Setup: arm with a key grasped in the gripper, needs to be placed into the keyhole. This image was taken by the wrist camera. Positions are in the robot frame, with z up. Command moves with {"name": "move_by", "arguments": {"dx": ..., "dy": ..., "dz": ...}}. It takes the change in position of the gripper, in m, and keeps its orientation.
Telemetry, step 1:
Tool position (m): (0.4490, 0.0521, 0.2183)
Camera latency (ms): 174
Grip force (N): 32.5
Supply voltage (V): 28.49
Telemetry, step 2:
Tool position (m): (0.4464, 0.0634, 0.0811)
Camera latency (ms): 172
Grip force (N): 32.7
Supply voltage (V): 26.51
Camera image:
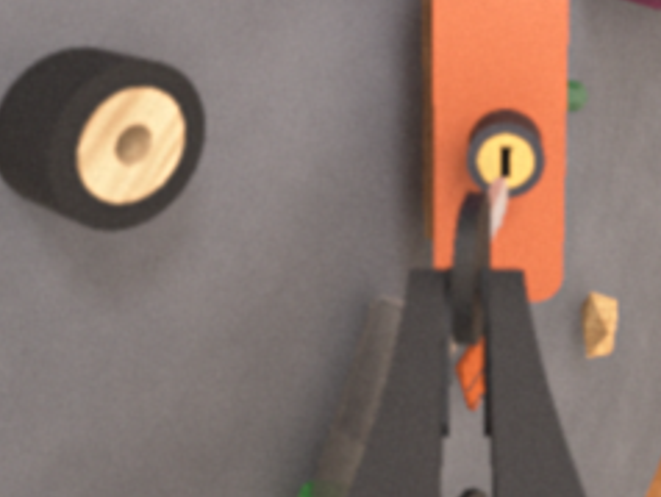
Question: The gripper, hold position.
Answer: {"name": "move_by", "arguments": {"dx": 0.0000, "dy": 0.0000, "dz": 0.0000}}
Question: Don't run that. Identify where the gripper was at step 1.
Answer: (0.4490, 0.0521, 0.2183)
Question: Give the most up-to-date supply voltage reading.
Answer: 26.51 V
